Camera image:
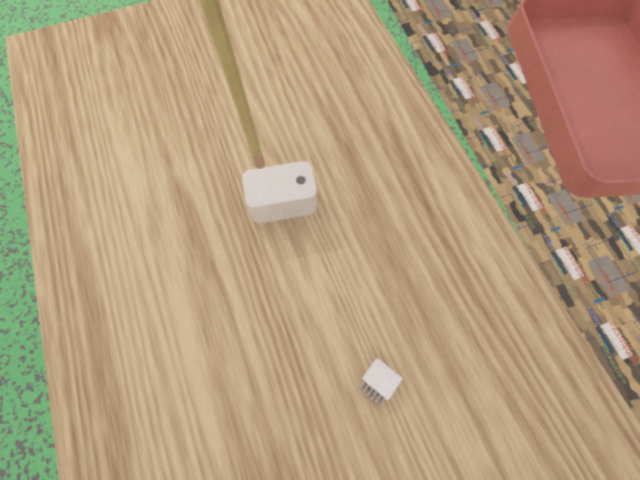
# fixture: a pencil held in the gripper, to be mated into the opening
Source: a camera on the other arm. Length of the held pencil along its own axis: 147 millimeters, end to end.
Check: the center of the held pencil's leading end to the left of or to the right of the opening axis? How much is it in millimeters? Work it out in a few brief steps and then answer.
Leading end at (260, 165), opening at (300, 180)
Gap along the axis ≈ 37.2 mm
Pushed straight in, it lands at (267, 191)
Its miss has a component of 35.2 px to the left
Scale that way ≈ 1.28 px/mm
Offset = 35.2 / 1.28 = 27.5 mm
Answer: left, 27.5 mm
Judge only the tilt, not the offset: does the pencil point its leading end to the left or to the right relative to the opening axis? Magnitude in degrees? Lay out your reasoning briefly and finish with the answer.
Leading end at (260, 165)
50 mm back along its center line: (243, 112)
If it were straight, that would be at (247, 115)
The difference has a component of 3.0 px to the left
At about 1.83 px/mm, that's 3.0 / 1.83 = 1.6 mm
Its back end leans asin(1.6 / 50) = 2° that way, so its leading end points to the right
Answer: right, 2°
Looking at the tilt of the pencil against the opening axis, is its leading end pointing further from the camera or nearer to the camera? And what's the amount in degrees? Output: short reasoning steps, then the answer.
If it were straight, the pencil would be seen about 34° from end-on
It's seen about 37° from end-on
Its back end leans 37 - 34 = 3° further from the camera, so its leading end points nearer to the camera
Answer: nearer, 3°
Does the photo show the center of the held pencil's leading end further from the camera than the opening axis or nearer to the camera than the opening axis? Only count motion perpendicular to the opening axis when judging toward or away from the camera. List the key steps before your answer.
Leading end at (260, 165), opening at (300, 180)
Gap along the axis ≈ 37.2 mm
Pushed straight in, it lands at (267, 191)
Its miss has a component of 6.4 px nearer to the camera
Scale that way ≈ 1.12 px/mm
Offset = 6.4 / 1.12 = 5.7 mm
Answer: nearer
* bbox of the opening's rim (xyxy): [295, 175, 306, 184]
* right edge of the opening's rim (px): (305, 179)
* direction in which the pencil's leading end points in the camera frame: [0.03, 0.39, 0.92]
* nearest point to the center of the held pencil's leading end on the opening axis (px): (299, 152)
